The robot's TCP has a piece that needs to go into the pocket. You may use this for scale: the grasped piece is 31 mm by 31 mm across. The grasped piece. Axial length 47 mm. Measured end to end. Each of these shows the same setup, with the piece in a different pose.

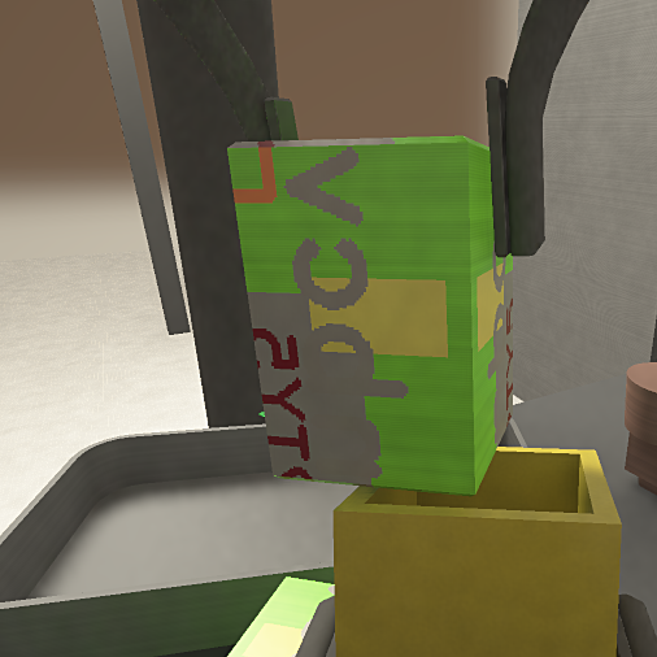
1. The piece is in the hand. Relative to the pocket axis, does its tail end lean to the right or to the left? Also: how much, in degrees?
left, 2.1°
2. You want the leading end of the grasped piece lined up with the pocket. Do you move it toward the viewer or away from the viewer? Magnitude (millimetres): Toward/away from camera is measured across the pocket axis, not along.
toward, 3.3 mm
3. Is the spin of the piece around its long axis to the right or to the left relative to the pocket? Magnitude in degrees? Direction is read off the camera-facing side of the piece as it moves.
left, 6.1°
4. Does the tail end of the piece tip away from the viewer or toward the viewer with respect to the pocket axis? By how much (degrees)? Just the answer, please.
toward, 10.5°
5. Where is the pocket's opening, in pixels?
[489, 474]
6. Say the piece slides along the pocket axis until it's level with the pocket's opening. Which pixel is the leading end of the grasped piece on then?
[408, 469]

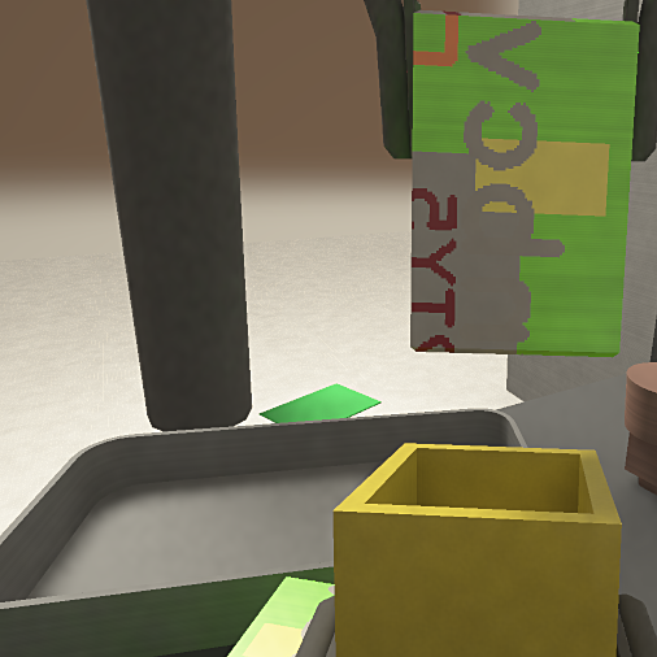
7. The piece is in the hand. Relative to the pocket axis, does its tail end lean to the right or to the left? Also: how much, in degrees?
right, 0.9°
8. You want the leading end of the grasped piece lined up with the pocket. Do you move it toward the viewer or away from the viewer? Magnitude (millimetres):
toward, 6.6 mm
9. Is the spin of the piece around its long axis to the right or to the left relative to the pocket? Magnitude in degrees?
right, 7.0°
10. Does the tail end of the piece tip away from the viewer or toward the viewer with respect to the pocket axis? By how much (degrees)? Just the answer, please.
toward, 1.0°
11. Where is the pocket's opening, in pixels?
[489, 474]
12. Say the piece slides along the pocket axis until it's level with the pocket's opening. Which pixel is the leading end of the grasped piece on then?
[507, 464]

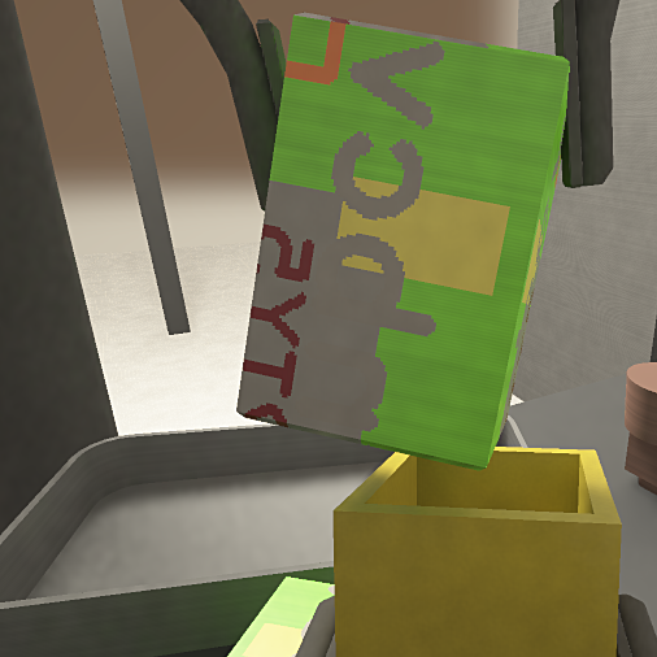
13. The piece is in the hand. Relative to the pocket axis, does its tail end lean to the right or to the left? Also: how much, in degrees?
right, 10.4°
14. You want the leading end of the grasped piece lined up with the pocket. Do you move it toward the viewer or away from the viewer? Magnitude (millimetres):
away, 9.3 mm
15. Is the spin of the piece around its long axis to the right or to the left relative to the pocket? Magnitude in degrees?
left, 0.6°
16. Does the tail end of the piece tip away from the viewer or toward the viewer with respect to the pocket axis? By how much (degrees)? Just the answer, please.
toward, 1.7°
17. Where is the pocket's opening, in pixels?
[489, 474]
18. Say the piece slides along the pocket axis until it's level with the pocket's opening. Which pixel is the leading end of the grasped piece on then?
[395, 494]

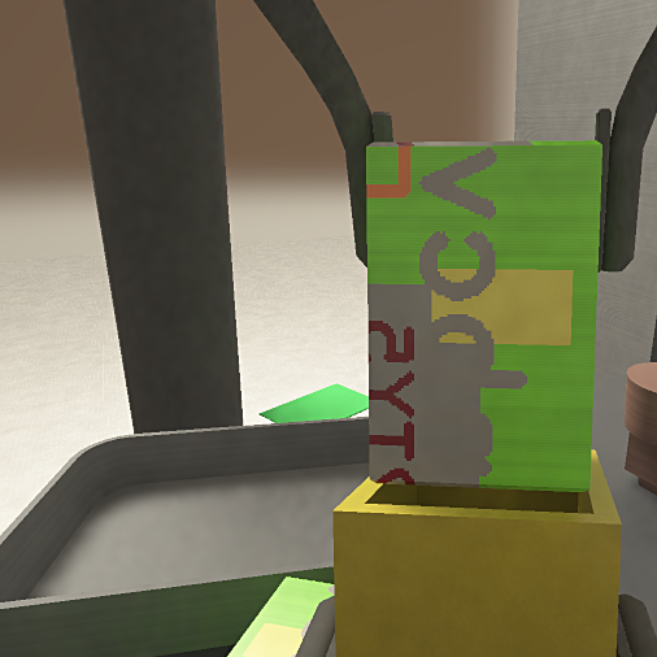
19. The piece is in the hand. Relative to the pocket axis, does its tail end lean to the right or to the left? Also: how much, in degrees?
0.0°
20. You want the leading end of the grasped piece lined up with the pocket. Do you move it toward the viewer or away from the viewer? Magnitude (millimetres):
0.0 mm
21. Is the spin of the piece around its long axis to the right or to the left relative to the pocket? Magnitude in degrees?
0.0°
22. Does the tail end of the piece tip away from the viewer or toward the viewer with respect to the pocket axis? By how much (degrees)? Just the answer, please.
0.0°
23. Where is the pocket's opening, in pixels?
[489, 474]
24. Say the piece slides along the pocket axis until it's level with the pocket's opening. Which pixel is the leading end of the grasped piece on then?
[489, 474]

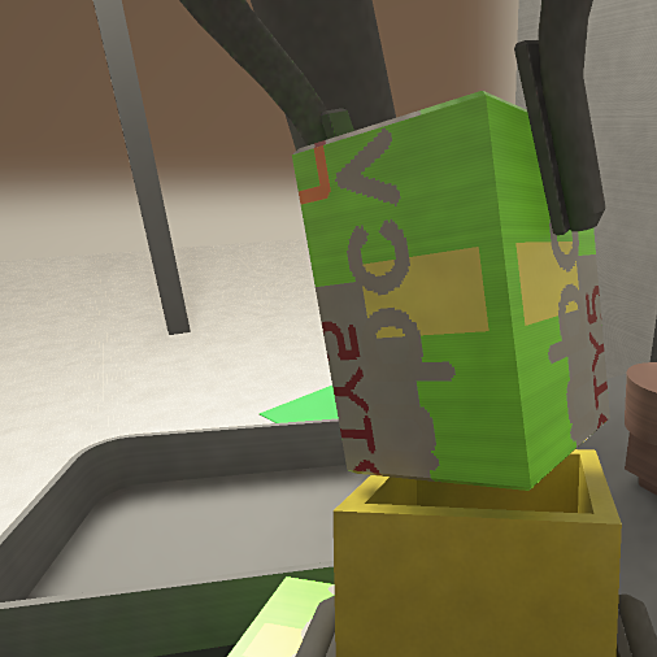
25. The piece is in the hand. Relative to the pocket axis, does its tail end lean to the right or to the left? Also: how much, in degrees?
left, 7.8°
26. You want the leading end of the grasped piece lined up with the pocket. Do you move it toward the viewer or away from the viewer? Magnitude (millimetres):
away, 3.3 mm
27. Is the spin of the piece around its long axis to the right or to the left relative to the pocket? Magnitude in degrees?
left, 24.6°
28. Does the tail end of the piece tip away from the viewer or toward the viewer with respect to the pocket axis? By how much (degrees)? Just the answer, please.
toward, 3.5°
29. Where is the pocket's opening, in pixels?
[489, 474]
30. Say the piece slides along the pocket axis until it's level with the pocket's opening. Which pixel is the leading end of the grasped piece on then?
[486, 480]

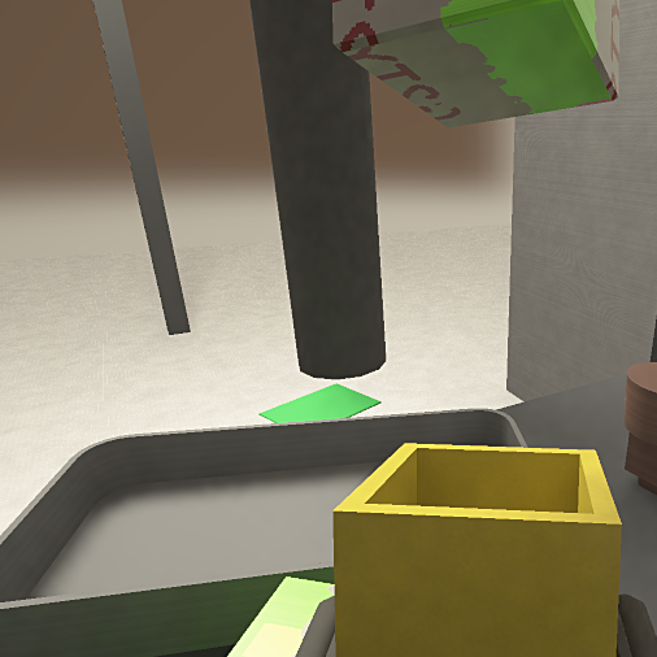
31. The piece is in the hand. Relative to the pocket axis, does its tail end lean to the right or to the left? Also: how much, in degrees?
left, 1.4°
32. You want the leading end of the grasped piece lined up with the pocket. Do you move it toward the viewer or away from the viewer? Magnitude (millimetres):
away, 6.3 mm
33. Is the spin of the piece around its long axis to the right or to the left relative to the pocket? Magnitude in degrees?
left, 17.4°
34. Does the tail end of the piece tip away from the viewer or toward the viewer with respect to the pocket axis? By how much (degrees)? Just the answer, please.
away, 2.0°
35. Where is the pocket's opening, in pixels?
[489, 474]
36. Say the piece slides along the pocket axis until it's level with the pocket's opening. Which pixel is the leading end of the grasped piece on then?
[485, 486]

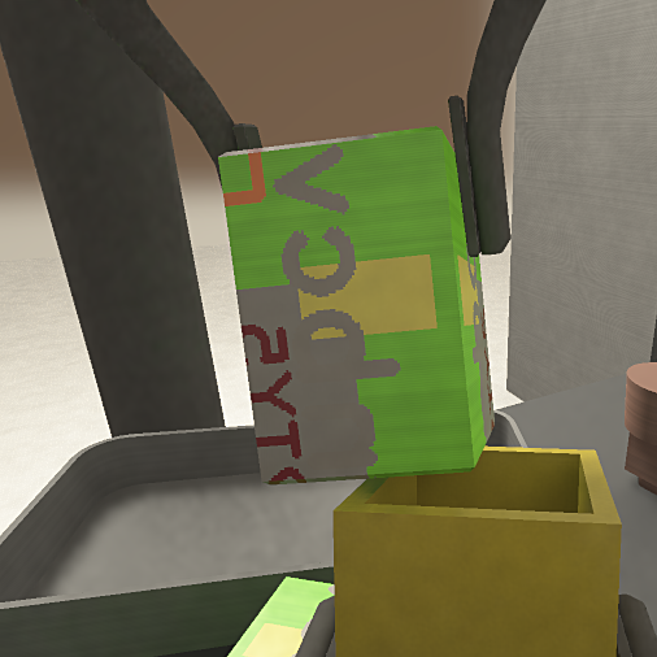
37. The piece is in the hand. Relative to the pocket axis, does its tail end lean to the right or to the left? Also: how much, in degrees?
left, 6.0°
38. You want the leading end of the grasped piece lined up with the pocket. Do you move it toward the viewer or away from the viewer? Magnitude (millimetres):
toward, 2.7 mm
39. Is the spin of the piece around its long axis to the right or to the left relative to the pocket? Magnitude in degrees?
0.0°
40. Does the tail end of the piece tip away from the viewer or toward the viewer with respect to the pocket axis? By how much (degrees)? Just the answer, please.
away, 1.7°
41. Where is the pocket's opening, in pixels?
[489, 474]
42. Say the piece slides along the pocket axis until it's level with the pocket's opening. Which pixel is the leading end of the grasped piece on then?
[396, 471]

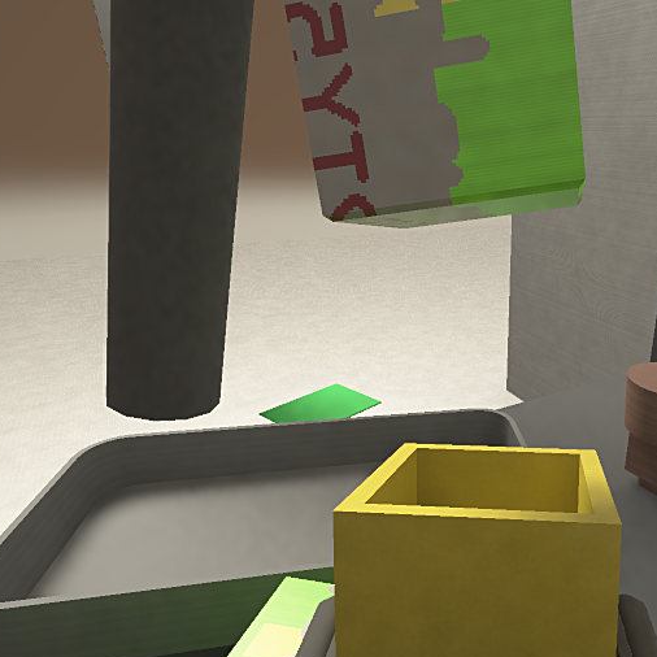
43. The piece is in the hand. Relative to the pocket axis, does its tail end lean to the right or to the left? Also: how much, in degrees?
left, 7.9°
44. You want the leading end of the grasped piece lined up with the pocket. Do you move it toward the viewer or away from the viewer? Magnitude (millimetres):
away, 9.8 mm
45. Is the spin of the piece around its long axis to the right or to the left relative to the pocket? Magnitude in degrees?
left, 2.8°
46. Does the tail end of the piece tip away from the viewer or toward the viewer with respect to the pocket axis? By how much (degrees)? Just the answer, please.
toward, 5.4°
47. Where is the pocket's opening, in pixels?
[489, 474]
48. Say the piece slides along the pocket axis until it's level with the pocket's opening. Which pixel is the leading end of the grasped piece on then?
[470, 493]
